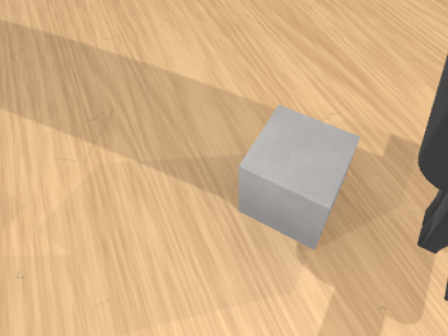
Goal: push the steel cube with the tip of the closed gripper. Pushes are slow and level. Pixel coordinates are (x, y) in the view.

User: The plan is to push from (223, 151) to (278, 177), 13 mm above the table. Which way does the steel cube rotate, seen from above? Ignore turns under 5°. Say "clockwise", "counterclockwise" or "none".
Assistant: none
